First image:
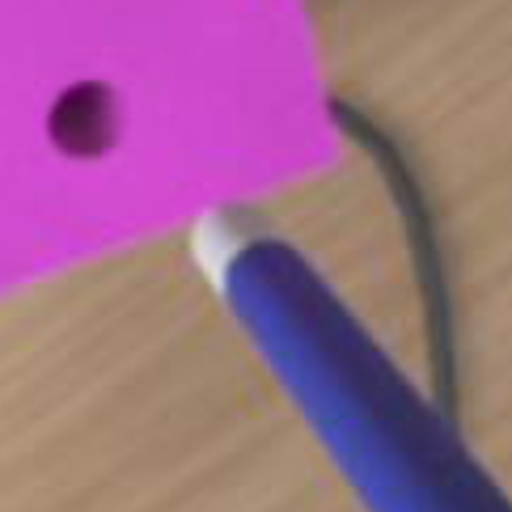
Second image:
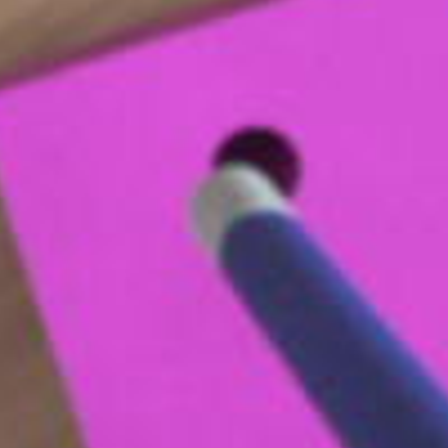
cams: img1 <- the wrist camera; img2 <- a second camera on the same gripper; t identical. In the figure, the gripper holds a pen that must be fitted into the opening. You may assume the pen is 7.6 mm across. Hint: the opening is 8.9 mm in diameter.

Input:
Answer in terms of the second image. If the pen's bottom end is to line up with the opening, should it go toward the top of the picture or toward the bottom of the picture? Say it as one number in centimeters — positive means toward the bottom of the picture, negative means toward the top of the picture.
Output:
-0.01

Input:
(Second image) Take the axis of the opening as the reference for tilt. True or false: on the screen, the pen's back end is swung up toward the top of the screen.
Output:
False

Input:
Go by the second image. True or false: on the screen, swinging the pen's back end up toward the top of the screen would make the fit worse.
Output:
False

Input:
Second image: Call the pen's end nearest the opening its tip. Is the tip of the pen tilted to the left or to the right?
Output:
The tip is tilted to the left.

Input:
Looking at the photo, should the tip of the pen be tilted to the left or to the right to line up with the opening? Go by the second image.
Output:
To the right.

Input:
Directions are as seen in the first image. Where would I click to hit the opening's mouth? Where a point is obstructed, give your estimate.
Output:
(88, 119)

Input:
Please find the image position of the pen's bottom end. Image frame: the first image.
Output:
(231, 236)

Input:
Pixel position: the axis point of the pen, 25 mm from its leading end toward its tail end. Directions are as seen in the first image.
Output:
(295, 320)

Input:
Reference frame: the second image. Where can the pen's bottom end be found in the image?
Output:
(228, 206)

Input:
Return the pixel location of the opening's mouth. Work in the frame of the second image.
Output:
(256, 169)

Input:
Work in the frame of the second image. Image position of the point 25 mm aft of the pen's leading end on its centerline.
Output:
(296, 294)

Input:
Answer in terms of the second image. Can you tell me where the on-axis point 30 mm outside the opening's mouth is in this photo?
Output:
(276, 204)

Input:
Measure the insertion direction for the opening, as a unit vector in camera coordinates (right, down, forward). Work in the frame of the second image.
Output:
[0.16, -0.07, 0.98]

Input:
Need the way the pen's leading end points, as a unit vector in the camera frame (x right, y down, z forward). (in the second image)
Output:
[0.00, -0.22, 0.98]

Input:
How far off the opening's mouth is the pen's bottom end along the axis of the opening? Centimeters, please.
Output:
3.11 cm

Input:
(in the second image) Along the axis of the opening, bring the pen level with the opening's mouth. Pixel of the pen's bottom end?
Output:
(213, 169)

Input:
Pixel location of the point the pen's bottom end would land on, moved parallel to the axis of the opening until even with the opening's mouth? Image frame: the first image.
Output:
(126, 116)

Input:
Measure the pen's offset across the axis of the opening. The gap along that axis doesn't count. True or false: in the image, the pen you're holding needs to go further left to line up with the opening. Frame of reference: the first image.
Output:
True
